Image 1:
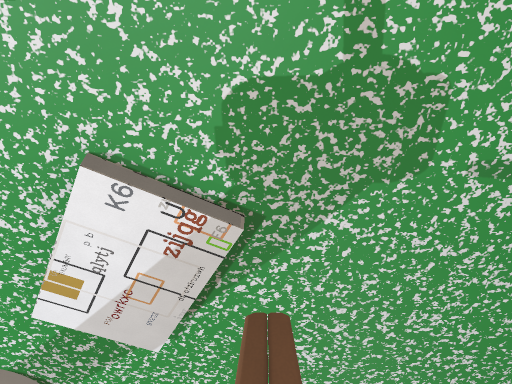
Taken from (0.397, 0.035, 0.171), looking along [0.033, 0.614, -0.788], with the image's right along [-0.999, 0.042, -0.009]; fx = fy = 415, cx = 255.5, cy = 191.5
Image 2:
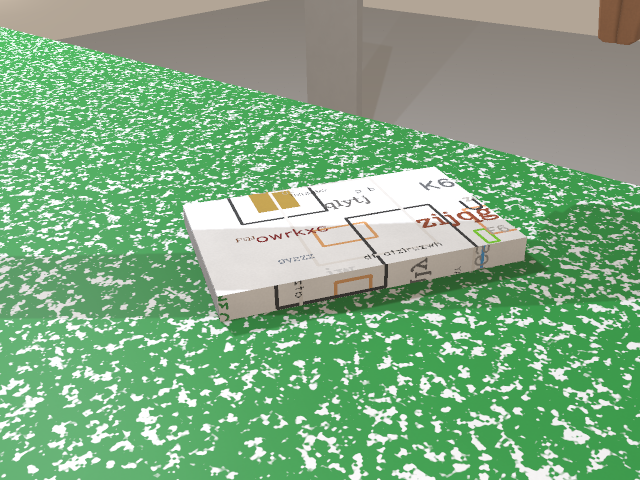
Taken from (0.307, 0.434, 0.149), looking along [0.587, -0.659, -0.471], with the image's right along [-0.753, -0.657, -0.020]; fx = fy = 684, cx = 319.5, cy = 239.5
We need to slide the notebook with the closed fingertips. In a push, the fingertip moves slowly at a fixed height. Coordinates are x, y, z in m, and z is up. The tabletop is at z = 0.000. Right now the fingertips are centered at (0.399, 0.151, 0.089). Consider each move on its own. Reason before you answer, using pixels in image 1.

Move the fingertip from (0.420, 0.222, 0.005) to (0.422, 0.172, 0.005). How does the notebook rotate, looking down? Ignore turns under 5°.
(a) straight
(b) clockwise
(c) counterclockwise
Center of mass: (129, 270)
Path: (233, 269) to (221, 205)
Looking along the push, its line passes 0.062 m right of the center of mass.
Pushing on the right turns it counterclockwise.
Answer: c

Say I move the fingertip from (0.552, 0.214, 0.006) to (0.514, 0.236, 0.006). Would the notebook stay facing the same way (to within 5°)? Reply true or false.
Center of mass: (129, 270)
Path: (9, 267) to (83, 290)
Looking along the push, its line passes 0.031 m right of the center of mass.
Pushing on the right turns it counterclockwise.
Answer: false

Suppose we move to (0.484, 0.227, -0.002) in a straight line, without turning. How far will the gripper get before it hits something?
Path of the gripper's tip: (267, 318) to (131, 268)
Height above the table: 0.089 m to -0.002 m
After 0.125 m, a finger hits the notebook at (146, 276).
Answer: About 0.125 m
